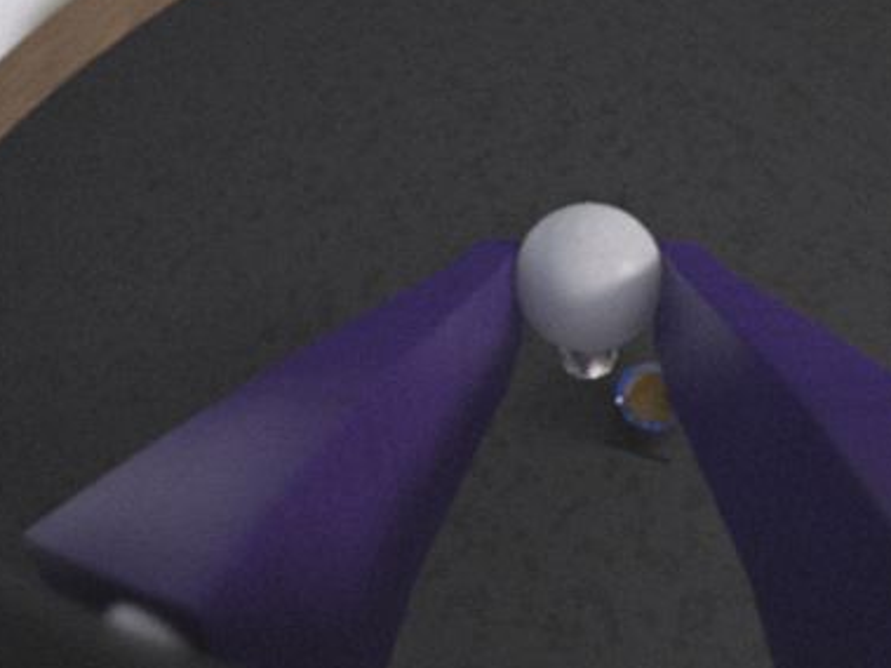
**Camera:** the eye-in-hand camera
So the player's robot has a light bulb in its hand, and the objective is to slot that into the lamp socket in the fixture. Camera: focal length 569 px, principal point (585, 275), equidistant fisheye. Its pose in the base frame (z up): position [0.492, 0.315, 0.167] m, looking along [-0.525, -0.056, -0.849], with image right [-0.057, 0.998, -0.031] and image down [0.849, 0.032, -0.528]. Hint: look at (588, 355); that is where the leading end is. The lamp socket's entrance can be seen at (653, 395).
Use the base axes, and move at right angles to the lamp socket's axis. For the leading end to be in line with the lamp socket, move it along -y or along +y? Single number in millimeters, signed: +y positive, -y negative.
18.2
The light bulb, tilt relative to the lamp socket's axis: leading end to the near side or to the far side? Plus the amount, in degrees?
0 degrees
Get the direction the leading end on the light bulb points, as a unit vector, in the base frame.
[0.11, -0.02, -0.99]
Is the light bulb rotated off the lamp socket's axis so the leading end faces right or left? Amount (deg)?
0 degrees
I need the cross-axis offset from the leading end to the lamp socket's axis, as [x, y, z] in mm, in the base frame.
[1.4, 18.2, -0.4]
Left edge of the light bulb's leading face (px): (561, 352)
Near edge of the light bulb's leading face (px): (584, 378)
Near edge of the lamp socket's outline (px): (650, 420)
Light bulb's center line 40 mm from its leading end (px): (589, 251)
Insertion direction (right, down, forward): [-0.01, 0.62, 0.79]
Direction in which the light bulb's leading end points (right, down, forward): [0.00, 0.61, 0.79]
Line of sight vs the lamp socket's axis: 27 degrees
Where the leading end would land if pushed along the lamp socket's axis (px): (587, 387)
